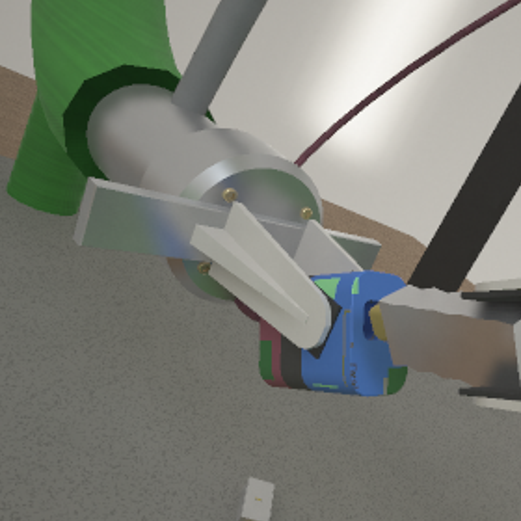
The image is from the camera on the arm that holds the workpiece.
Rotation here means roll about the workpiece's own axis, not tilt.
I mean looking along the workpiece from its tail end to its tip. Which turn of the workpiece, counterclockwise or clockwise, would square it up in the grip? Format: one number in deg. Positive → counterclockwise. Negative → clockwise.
-26
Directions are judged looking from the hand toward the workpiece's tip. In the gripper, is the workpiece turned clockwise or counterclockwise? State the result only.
Counterclockwise
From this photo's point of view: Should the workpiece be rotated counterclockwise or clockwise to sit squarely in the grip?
Clockwise
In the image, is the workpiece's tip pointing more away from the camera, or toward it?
Away
